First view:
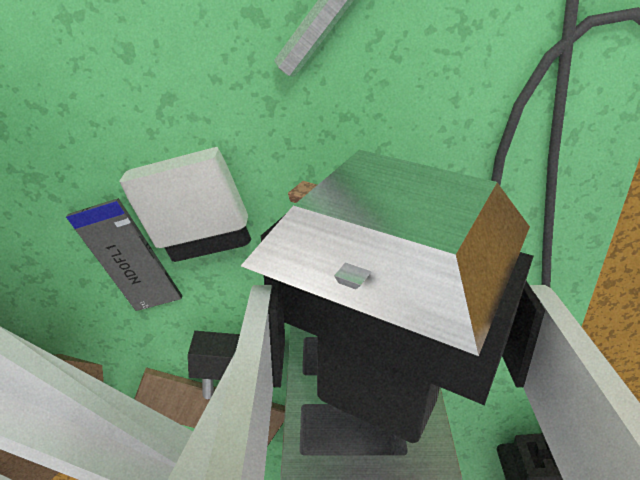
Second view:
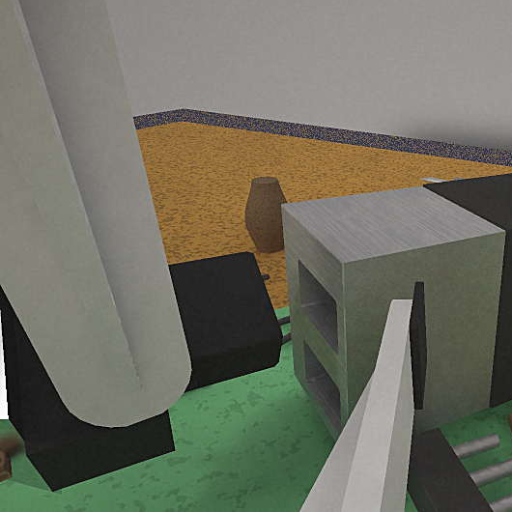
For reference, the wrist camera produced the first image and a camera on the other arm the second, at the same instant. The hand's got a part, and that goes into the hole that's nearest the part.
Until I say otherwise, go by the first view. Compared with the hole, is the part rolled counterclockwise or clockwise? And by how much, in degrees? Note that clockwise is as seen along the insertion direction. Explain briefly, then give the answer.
Across its tip, its midline runs from [331, 379] to [425, 421]
Matched to the hole, that would run from [325, 399] to [427, 400]
So it's rolled about 29° clockwise
Answer: 29° clockwise

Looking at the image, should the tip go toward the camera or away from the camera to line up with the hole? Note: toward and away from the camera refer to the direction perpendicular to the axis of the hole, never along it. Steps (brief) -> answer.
The first view: tip at [376, 399], hole at [352, 428]
The second view: tip at [265, 307], hole at [317, 305]
Let g be the gap along the axis, d the offset away from the first view's camera, and s the offset to the right in the first view
s ≈ 6.6 mm
In the first view it looks 8.5 mm out along the axis: 0.56 g + 0.83 d - 0.03 s = 8.5
In the second view it looks 14.5 mm out along the axis: 0.96 g + 0.17 d + 0.22 s = 14.5
Solving: g = 13.3 mm, d = 1.5 mm
Answer: Toward

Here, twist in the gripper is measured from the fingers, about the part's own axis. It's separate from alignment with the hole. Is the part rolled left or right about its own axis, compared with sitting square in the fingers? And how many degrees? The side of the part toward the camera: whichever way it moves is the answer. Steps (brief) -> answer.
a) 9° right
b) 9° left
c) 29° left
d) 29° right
Across its tip, its midline runs from [331, 379] to [425, 421]
Square in the fingers, that would run from [325, 399] to [427, 400]
So it's rolled about 29° left
Answer: c

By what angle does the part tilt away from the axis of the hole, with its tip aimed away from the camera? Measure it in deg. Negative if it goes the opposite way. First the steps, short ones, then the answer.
Tip at [376, 399]
50 mm back along its center line: [391, 266]
If it were straight, that would be at [390, 266]
The difference has a component of 1.0 px away from the camera
At about 2.59 px/mm, that's 1.0 / 2.59 = 0.4 mm
Its rear end leans asin(0.4 / 50) = 0° that way
Answer: 0
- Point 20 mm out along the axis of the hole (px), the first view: [354, 386]
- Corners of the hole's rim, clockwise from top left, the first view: [301, 403], [400, 403], [408, 455], [299, 455]
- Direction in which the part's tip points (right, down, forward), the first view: [-0.01, 0.82, 0.57]
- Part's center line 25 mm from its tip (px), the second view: [172, 328]
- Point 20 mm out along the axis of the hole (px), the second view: [247, 321]
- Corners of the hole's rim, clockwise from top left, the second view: [297, 258], [336, 301], [338, 357], [301, 308]
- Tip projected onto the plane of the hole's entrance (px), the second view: [309, 297]
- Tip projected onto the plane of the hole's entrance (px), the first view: [373, 426]
